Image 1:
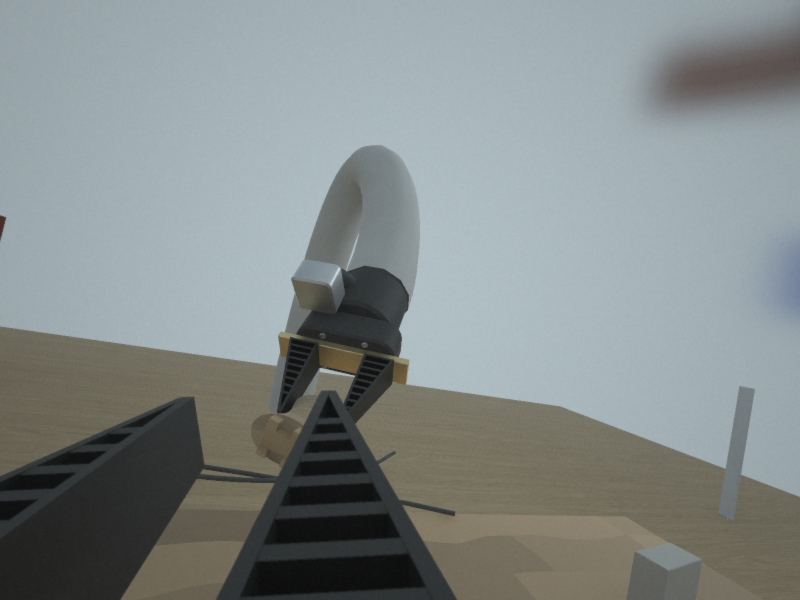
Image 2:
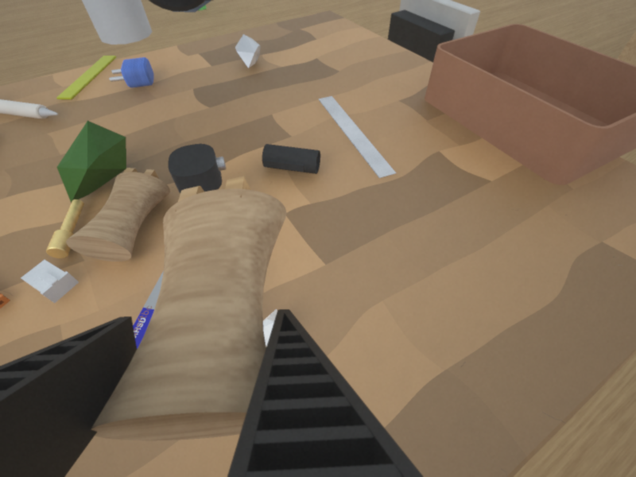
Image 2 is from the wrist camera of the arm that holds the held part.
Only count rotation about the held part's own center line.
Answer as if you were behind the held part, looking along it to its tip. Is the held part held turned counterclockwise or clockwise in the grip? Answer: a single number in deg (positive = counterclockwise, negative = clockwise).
+12
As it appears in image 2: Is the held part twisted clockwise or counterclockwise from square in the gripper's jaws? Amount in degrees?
counterclockwise, 12°
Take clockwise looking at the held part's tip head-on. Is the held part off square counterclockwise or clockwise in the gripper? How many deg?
clockwise, 12°
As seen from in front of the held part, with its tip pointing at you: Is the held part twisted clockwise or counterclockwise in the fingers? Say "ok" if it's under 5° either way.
clockwise
